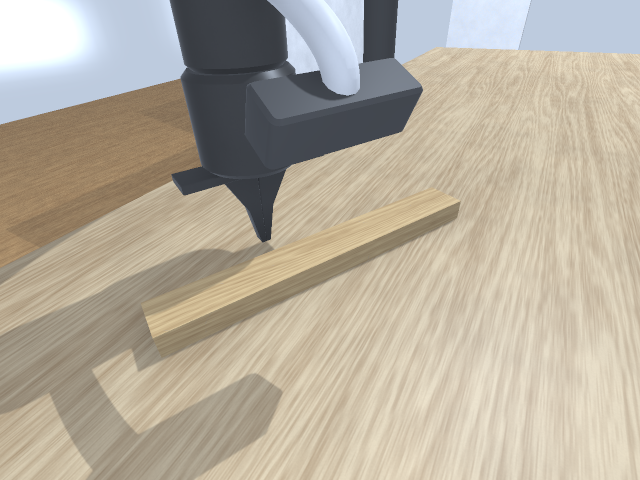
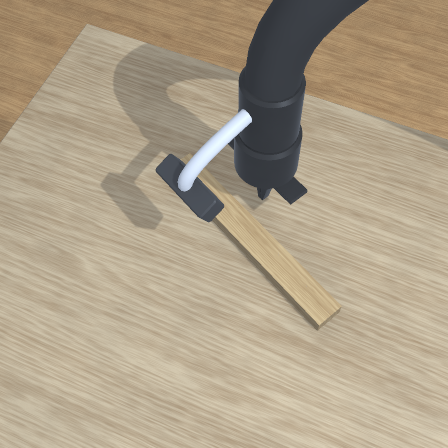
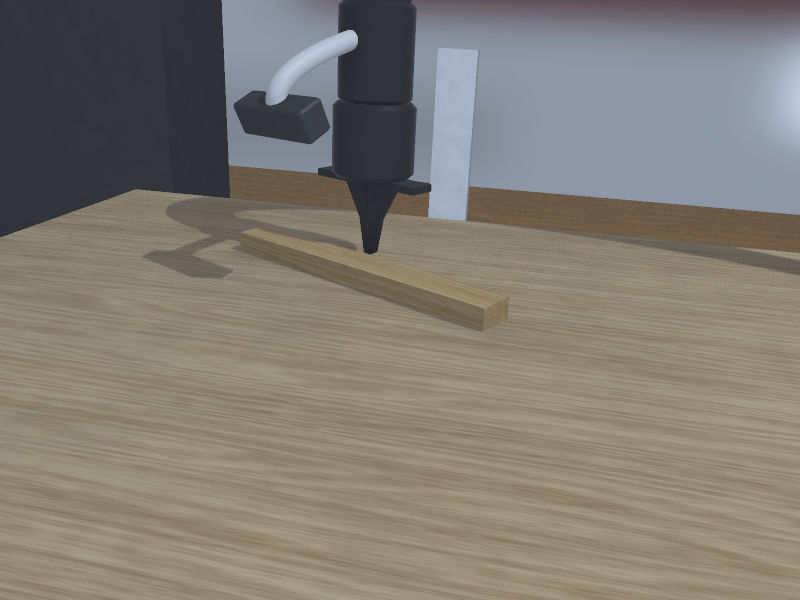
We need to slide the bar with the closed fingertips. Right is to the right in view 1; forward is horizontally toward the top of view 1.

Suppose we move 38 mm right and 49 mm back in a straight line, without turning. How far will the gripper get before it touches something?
About 25 mm
